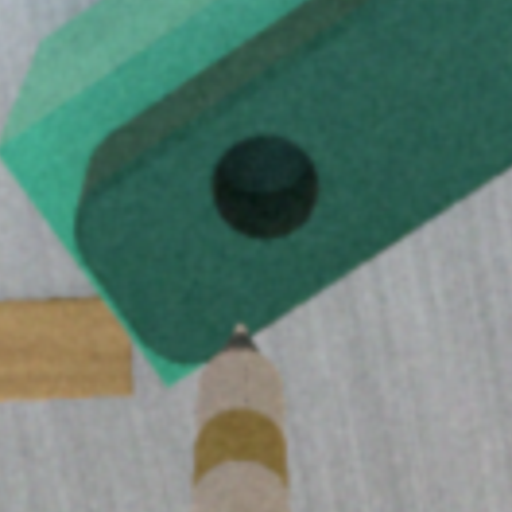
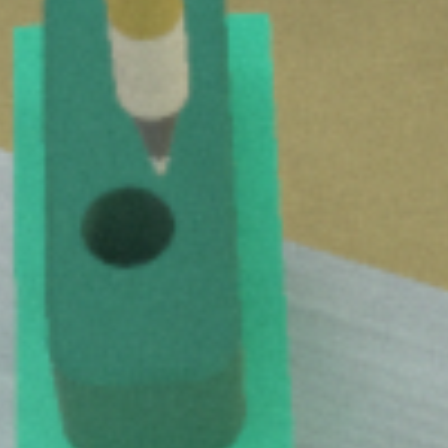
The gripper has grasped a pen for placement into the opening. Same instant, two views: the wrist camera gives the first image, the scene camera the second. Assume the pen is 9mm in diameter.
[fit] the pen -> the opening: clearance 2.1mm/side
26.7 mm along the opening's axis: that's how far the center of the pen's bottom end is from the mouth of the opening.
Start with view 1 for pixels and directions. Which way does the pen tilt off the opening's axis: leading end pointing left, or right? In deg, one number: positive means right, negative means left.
0.0
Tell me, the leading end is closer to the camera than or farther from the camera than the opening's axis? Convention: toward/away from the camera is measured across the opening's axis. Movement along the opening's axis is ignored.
farther
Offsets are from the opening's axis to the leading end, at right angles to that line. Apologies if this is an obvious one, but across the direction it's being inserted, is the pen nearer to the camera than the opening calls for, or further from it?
further
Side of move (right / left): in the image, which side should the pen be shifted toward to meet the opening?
Right
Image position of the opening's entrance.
[265, 187]
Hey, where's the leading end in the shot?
[240, 328]
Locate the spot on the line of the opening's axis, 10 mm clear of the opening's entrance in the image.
[266, 209]
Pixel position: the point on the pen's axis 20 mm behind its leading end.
[240, 391]
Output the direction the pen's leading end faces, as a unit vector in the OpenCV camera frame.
[0.00, -0.27, 0.96]
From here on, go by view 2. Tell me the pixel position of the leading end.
[160, 171]
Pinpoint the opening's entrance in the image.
[127, 227]
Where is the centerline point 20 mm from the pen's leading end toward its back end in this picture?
[152, 87]
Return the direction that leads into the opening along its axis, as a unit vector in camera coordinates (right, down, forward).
[0.07, 0.44, 0.89]
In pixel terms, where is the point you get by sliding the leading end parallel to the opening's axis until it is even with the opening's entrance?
[170, 271]
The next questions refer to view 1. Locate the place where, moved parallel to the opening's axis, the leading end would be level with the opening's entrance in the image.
[240, 258]
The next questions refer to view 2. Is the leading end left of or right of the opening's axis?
right
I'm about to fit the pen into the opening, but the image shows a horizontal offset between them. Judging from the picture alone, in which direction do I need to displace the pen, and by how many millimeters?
Left, 5.2 mm.
